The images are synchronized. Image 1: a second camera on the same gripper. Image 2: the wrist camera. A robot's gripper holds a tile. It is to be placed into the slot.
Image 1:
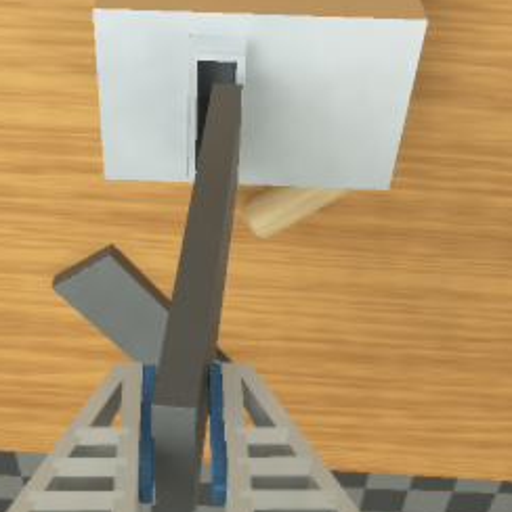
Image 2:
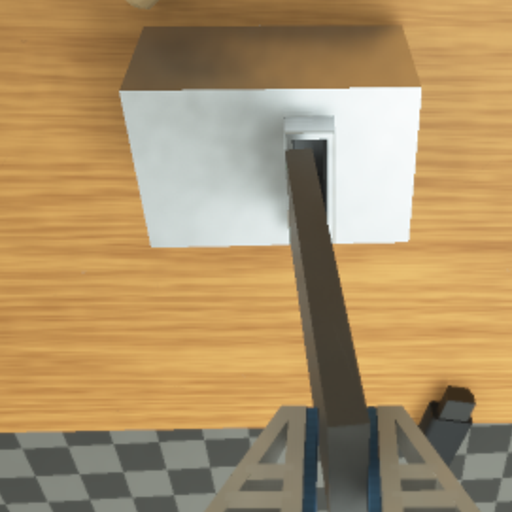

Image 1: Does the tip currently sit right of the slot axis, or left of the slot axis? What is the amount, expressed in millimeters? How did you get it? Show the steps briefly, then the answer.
Tip at [225, 137], slot at [214, 119]
Gap along the axis ≈ 5.4 mm
Pushed straight in, it lands at [226, 124]
Its miss has a component of 11.5 px right
Scale that way ≈ 4.11 px/mm
Offset = 11.5 / 4.11 = 2.8 mm
Final answer: Right, 2.8 mm
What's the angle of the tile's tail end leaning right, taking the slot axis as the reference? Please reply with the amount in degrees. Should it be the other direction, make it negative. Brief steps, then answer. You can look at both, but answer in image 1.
Tip at [225, 137]
50 mm back along its center line: [203, 277]
If it were straight, that would be at [222, 277]
The difference has a component of 18.9 px left
At about 5.1 px/mm, that's 18.9 / 5.1 = 3.7 mm
Its tail end leans asin(3.7 / 50) = 4° that way, so its tip points right
Final answer: -4
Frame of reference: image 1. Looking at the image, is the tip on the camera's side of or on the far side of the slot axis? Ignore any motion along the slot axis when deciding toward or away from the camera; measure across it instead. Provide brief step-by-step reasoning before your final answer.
Image 1: tip at [225, 137], slot at [214, 119]
Image 2: tip at [300, 198], slot at [311, 192]
Let g be the gap along the axis, d the offset away from image 1's camera, and s the offset to the right in image 1
s ≈ 2.8 mm
In image 1 it looks 4.0 mm out along the axis: 0.52 g + 0.85 d - 0.01 s = 4.0
In image 2 it looks 1.6 mm out along the axis: 0.52 g - 0.86 d - 0.01 s = 1.6
Solving: g = 5.5 mm, d = 1.4 mm
Final answer: Far side
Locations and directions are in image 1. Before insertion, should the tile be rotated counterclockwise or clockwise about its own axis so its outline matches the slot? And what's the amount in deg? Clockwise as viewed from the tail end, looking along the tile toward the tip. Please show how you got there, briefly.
Across its tip, its midline runs from [211, 136] to [240, 137]
Matched to the slot, that would run from [211, 135] to [240, 138]
So it's rolled about 1° counterclockwise
Final answer: Clockwise, 1°
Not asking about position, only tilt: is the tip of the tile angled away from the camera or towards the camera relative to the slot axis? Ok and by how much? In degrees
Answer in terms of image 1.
Towards, 1°
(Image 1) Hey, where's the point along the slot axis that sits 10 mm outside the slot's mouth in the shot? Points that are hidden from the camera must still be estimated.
[213, 142]
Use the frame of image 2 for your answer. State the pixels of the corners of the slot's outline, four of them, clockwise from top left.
[292, 139], [327, 139], [327, 239], [296, 239]
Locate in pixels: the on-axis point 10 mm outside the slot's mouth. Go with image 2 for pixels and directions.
[312, 212]
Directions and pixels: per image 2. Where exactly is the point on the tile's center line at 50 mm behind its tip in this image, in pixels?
[321, 319]
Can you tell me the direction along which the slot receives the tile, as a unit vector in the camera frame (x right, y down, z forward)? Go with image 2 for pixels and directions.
[-0.06, -0.69, 0.72]
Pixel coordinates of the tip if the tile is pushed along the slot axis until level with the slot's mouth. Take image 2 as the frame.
[300, 188]
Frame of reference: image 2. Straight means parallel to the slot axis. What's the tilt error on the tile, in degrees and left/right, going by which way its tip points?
4° left
